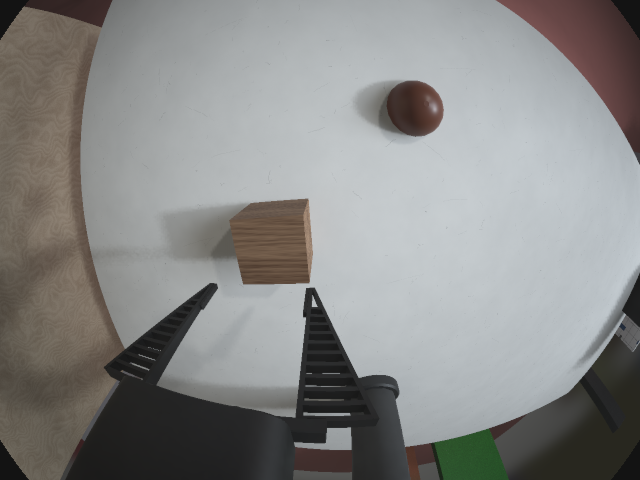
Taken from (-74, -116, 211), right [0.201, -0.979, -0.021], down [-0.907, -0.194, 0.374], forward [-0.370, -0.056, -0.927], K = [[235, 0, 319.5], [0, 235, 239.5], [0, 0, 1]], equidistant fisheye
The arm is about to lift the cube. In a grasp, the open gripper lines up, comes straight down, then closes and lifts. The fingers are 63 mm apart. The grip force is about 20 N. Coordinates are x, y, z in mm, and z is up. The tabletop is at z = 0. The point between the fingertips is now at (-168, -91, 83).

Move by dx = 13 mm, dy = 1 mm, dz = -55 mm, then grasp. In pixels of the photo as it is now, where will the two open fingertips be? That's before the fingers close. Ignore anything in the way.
(241, 239) and (313, 240)

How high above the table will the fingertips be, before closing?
28 mm

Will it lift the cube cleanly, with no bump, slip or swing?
Yes.
